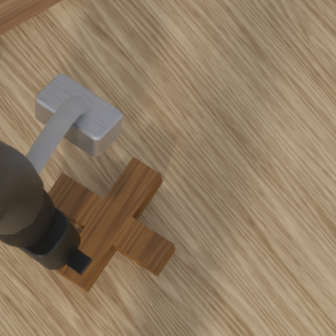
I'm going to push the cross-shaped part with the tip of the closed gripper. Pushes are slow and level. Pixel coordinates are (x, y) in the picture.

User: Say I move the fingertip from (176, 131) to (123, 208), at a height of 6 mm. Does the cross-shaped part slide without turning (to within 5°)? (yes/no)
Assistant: yes

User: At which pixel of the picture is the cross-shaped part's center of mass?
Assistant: (110, 225)

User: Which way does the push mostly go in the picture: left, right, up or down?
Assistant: down
